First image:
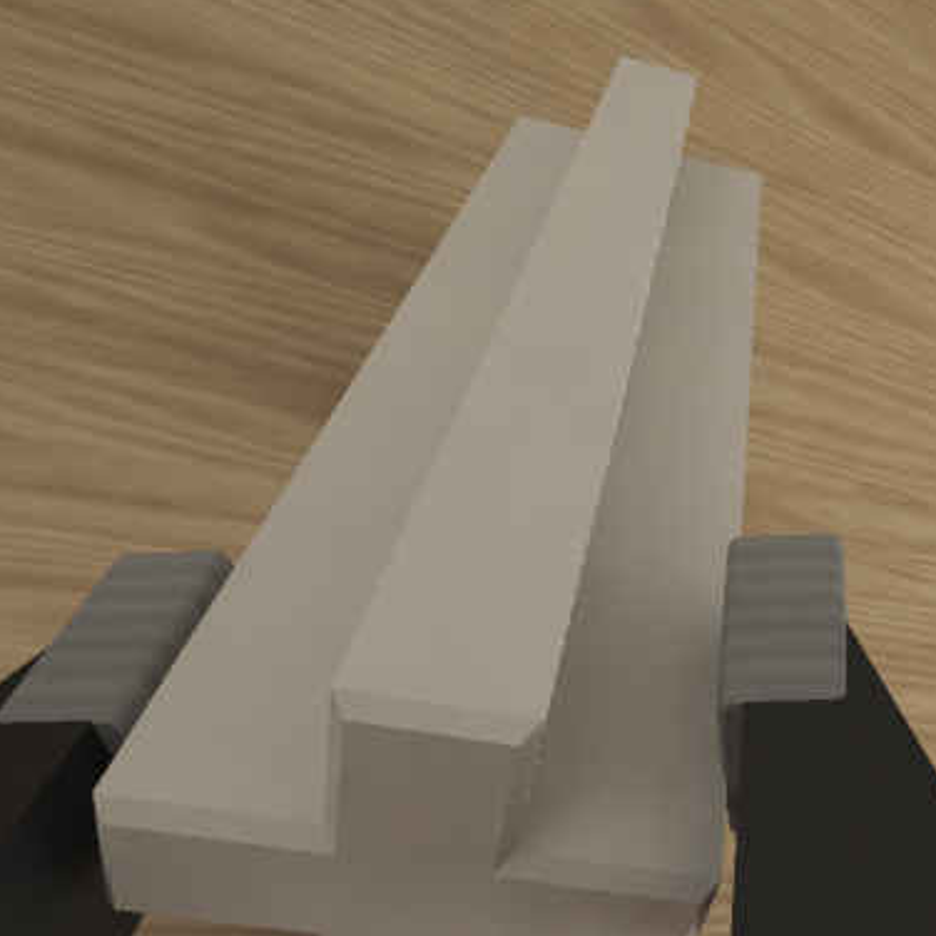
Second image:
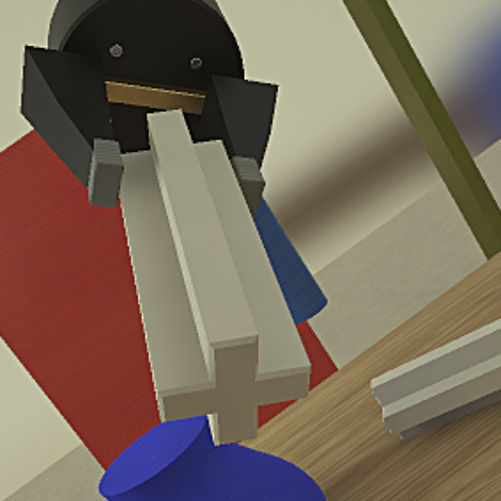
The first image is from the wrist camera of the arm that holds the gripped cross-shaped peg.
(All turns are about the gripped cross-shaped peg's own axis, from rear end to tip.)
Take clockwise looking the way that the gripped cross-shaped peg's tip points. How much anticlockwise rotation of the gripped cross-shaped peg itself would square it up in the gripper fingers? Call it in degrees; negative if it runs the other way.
+17
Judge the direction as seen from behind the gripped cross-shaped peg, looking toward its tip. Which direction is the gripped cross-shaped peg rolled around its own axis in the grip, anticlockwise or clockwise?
Clockwise
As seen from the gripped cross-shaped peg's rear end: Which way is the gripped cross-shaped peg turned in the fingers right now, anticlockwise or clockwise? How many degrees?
Clockwise, 17°
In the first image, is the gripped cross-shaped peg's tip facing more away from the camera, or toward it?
Away
